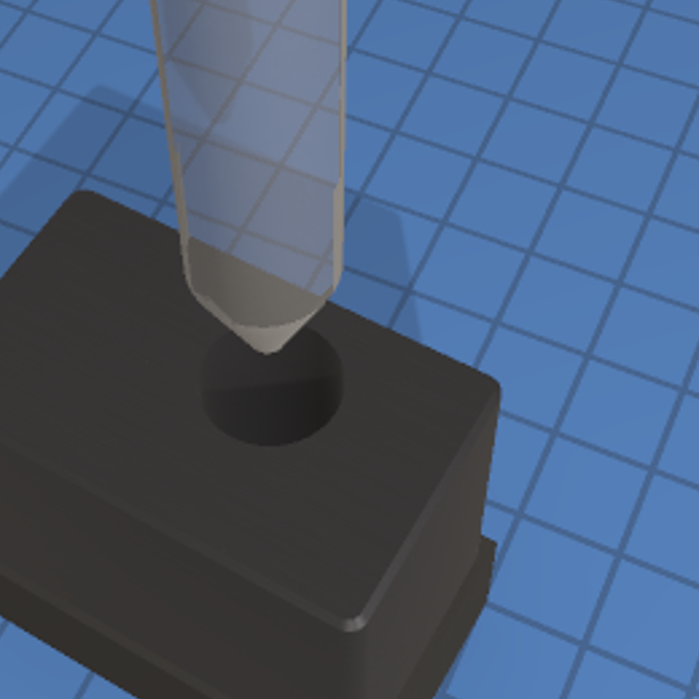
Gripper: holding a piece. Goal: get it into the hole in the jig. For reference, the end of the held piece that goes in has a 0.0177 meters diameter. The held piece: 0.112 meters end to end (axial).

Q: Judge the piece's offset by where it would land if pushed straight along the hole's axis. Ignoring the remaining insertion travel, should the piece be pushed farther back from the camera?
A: Yes.
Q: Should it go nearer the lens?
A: No
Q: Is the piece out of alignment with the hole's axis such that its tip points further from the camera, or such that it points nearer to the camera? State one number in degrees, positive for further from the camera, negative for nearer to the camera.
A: 1
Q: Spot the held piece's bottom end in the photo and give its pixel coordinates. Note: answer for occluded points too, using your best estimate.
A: (267, 337)
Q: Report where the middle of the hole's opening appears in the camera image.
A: (270, 381)
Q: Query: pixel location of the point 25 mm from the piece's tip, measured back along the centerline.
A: (260, 211)
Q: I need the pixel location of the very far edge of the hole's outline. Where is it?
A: (266, 319)
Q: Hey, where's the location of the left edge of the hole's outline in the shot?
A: (197, 386)
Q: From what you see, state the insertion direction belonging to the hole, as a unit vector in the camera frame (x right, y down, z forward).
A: [0.08, 0.58, 0.81]
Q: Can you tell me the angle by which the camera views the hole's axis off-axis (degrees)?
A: 31 degrees
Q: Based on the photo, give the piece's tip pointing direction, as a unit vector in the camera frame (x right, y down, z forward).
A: [0.07, 0.58, 0.81]
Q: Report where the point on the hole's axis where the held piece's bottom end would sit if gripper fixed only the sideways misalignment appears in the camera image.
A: (259, 237)
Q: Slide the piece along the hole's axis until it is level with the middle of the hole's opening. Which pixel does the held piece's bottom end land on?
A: (277, 473)
